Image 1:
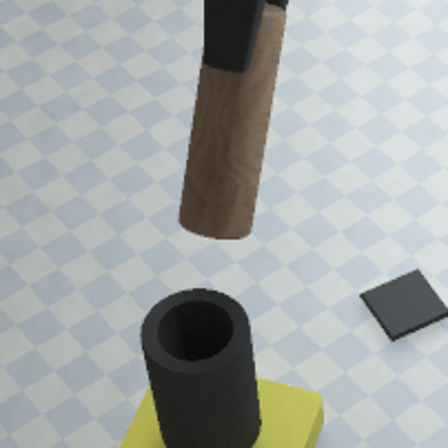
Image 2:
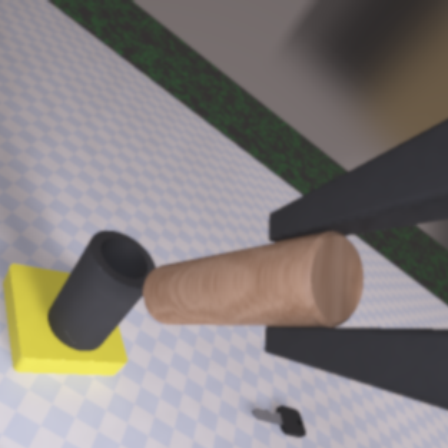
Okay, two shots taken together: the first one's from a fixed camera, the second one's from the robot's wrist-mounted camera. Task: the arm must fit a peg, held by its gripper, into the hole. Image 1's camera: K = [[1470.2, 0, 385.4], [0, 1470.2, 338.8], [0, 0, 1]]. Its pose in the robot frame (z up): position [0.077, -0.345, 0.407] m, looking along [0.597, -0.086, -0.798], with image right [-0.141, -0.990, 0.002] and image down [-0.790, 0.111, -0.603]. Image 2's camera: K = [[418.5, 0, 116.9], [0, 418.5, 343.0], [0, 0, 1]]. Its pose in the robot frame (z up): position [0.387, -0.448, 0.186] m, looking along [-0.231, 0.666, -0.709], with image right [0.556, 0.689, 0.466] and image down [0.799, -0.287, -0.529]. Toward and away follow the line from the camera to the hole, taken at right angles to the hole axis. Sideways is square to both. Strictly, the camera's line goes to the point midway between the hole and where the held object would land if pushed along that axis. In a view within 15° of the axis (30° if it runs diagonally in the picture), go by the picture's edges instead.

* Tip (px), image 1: (214, 229)
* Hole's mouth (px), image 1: (195, 330)
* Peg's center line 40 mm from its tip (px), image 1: (236, 87)
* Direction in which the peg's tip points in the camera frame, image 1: [-0.19, 0.93, 0.33]
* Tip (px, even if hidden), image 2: (166, 294)
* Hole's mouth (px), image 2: (124, 257)
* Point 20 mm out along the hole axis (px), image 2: (151, 219)
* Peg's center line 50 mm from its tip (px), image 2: (290, 283)
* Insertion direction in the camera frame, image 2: [-0.47, 0.53, 0.71]
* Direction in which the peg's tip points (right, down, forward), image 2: [-0.49, -0.05, 0.87]
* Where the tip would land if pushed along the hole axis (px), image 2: (149, 314)
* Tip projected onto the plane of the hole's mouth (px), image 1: (217, 256)
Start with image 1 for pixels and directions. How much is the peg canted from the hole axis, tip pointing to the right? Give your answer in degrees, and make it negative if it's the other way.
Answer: -16.5
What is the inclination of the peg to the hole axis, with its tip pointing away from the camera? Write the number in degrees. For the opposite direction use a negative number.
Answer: -31.2
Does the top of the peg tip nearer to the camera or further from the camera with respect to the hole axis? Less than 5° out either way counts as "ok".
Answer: Further
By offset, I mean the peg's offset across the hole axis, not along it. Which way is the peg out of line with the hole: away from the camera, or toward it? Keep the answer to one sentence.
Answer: It is out of line away from the camera.
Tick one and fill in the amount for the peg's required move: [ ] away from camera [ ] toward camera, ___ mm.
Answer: Toward camera, 25.1 mm
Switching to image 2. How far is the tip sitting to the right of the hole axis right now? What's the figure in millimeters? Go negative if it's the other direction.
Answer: 20.3
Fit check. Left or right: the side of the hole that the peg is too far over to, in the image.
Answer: Right
